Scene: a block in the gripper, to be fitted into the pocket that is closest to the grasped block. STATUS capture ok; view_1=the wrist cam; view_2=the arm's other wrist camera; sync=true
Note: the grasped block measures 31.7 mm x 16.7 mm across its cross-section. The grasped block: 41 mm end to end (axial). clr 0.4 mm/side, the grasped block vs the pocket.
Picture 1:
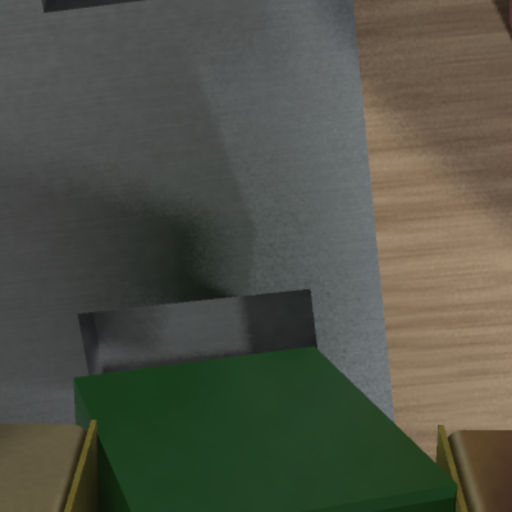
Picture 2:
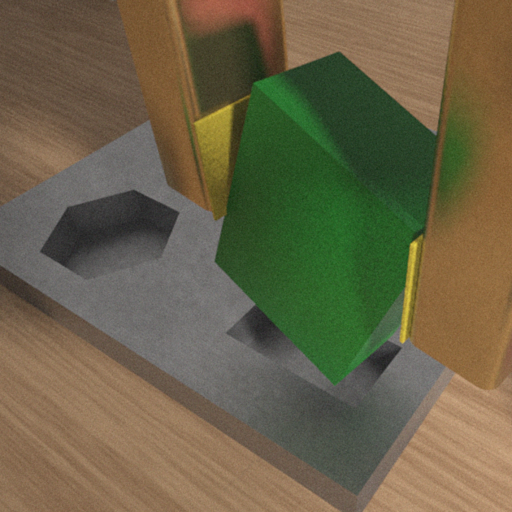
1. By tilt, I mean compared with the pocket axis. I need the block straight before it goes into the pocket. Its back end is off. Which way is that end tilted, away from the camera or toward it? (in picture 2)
Toward the camera.
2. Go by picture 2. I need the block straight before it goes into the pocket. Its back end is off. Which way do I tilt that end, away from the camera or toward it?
Away from the camera.
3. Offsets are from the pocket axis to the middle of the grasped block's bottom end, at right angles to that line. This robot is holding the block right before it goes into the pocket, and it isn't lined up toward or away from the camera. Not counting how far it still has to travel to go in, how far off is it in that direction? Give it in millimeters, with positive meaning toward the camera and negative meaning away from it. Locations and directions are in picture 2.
+1.4 mm
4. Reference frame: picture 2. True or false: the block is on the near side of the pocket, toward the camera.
True
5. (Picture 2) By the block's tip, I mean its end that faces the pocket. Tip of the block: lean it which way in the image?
Right
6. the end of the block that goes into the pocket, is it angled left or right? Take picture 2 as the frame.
left
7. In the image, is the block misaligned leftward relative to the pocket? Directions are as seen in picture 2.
Yes
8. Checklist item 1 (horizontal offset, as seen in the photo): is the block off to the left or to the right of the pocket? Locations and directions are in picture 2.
Left
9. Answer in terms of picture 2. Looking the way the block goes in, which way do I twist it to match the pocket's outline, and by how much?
Counterclockwise, 7°
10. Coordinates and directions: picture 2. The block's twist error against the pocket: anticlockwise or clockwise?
The twist error is clockwise.
